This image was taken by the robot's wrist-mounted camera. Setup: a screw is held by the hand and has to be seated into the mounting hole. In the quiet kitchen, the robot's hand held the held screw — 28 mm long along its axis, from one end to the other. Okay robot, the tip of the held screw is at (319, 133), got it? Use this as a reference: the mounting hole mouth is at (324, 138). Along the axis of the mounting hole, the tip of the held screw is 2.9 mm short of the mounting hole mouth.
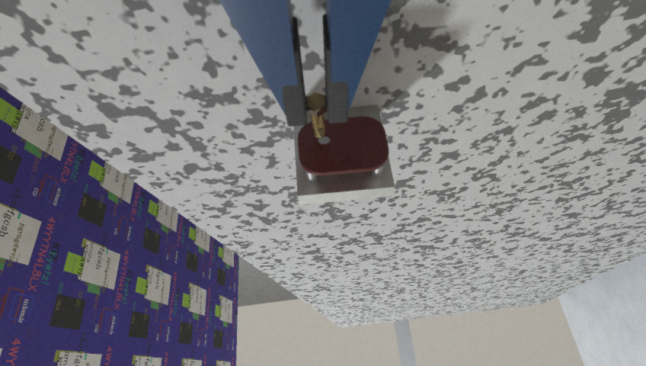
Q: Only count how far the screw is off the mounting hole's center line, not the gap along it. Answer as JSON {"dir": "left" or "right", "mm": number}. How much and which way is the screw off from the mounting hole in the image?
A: {"dir": "left", "mm": 2.1}

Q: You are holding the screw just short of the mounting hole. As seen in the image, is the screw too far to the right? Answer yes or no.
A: No

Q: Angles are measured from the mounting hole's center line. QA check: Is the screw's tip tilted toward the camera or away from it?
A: The tip is tilted 7° away from the camera.

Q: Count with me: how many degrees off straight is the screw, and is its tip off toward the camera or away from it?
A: 7 degrees, away from the camera.

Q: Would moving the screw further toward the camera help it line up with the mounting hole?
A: Yes

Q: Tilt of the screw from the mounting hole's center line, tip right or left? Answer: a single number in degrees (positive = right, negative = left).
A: 1

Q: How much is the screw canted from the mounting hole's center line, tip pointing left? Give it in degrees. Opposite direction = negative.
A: -1

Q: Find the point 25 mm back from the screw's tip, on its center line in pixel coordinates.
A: (316, 105)

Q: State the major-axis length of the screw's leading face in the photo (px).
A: 11 px

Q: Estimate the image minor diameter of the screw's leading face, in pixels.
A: 10 px

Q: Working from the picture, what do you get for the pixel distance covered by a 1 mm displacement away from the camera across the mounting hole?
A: 1.6

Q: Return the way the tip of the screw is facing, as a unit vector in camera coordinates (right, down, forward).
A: [0.05, 0.37, 0.93]

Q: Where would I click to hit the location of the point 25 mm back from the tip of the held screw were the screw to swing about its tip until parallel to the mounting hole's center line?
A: (317, 100)

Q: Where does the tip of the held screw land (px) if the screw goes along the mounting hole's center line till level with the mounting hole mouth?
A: (319, 136)
